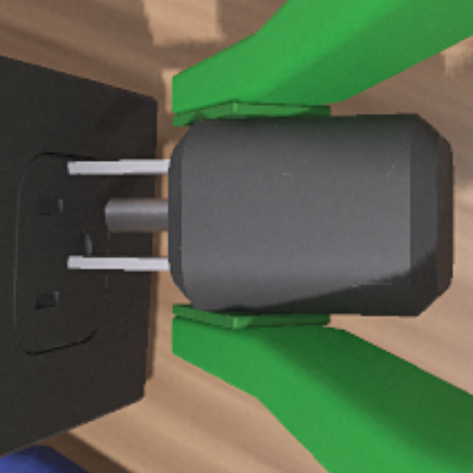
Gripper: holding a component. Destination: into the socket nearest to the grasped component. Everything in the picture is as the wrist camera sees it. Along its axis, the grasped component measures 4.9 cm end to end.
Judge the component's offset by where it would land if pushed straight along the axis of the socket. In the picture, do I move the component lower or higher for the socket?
Move it lower in the picture.
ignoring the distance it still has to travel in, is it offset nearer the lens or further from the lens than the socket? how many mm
further from the lens, 3 mm
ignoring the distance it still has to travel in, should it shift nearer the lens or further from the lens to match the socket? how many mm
nearer the lens, 3 mm
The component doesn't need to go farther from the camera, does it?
No, it doesn't.
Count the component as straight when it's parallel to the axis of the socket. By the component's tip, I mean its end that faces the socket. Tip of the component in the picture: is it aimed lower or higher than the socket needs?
lower
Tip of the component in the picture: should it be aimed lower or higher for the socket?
higher
